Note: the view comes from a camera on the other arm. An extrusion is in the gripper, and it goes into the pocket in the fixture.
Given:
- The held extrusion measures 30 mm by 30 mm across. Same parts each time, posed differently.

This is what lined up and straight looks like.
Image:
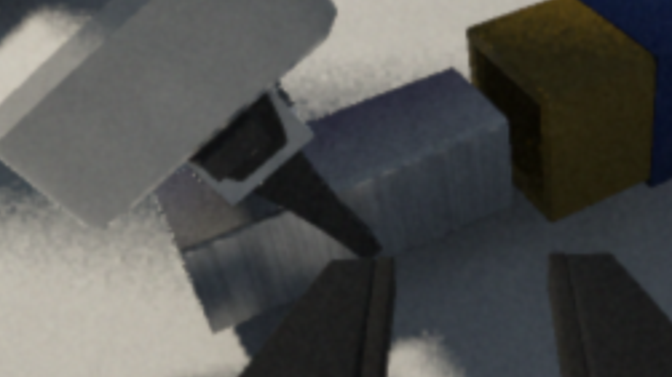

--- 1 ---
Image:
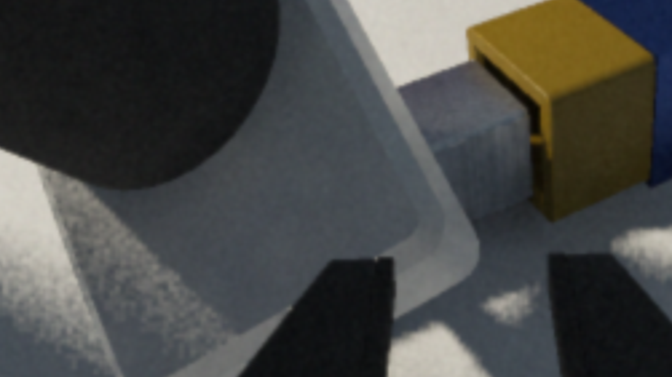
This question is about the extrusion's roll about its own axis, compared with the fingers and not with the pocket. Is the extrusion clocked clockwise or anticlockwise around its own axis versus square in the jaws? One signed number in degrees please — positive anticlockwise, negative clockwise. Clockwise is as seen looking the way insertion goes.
29
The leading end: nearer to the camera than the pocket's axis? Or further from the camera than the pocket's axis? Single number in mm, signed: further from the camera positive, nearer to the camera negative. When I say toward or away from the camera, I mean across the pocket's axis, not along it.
0.0
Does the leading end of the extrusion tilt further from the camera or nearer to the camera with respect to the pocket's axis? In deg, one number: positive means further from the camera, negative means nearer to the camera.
0
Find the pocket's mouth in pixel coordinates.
x=509, y=124
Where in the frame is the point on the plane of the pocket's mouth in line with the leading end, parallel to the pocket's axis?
x=509, y=124
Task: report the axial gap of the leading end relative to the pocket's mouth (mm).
2.3 mm

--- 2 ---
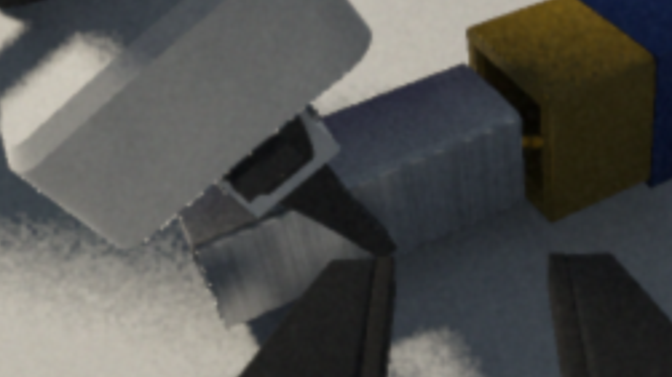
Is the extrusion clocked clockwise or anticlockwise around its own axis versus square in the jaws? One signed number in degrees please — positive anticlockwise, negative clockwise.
4
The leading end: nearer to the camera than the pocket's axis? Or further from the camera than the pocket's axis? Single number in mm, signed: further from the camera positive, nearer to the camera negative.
0.0
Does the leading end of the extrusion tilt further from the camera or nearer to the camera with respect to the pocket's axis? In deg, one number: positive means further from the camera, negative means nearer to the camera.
0
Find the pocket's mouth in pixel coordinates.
x=509, y=124
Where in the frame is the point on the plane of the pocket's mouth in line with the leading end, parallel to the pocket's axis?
x=508, y=124
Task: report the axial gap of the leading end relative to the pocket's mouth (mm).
4.8 mm
